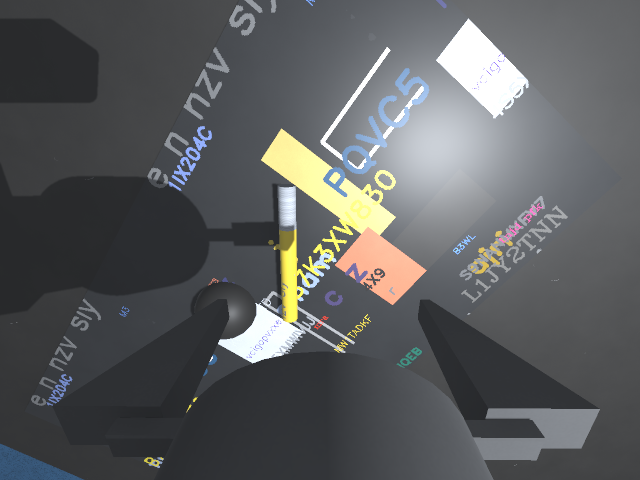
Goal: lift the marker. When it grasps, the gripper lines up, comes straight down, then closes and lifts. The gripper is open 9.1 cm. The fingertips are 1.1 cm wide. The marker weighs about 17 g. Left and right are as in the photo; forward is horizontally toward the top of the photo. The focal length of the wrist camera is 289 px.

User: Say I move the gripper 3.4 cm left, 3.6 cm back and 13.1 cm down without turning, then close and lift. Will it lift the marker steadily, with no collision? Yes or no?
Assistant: No
